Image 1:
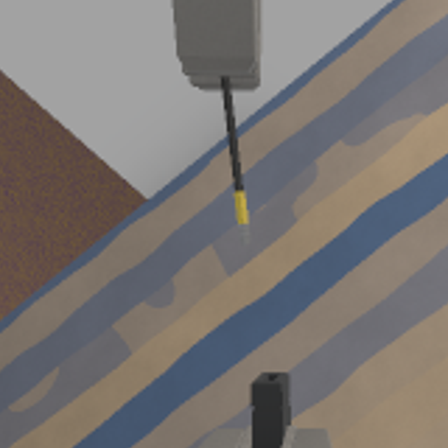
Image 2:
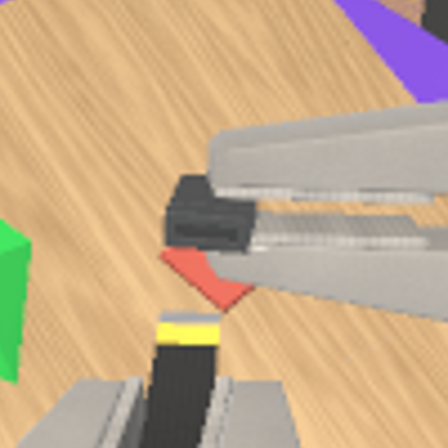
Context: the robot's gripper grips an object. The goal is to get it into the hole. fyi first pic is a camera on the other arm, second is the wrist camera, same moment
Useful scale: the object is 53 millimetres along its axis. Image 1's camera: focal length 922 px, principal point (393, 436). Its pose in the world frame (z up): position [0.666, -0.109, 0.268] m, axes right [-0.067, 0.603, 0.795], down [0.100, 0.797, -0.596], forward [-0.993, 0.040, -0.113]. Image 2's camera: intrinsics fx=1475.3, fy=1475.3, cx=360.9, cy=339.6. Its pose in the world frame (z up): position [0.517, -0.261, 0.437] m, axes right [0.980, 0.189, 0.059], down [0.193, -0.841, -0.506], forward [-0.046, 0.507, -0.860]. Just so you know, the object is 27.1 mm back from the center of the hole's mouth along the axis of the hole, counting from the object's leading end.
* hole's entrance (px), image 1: (270, 377)
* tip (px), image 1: (245, 243)
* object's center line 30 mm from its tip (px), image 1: (226, 84)
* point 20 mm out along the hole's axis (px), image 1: (268, 279)
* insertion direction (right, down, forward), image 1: [0.00, 0.98, 0.20]
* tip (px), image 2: (190, 315)
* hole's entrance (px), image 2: (206, 233)
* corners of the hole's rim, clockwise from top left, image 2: (176, 225), (236, 230), (235, 241), (176, 236)
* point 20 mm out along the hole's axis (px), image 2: (192, 273)
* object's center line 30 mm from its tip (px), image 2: (178, 415)
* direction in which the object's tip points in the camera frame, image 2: [-0.05, -0.46, 0.89]
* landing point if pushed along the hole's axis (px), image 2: (209, 257)
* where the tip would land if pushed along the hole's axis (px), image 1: (250, 378)

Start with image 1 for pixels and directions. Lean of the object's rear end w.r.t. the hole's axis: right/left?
left

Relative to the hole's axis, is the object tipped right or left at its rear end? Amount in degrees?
left, 5°

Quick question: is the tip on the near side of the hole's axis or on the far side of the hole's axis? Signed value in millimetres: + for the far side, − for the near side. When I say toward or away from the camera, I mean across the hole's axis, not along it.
-0.2

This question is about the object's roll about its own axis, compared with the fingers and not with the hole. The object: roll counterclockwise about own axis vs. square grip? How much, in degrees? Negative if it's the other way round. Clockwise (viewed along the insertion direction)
-3

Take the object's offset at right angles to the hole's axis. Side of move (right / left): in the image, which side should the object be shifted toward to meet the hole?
Right

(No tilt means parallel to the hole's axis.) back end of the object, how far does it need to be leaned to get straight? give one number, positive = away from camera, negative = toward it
+3°

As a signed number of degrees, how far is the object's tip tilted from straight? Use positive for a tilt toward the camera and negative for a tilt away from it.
-3°

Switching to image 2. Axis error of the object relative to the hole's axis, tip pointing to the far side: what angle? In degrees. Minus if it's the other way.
-4
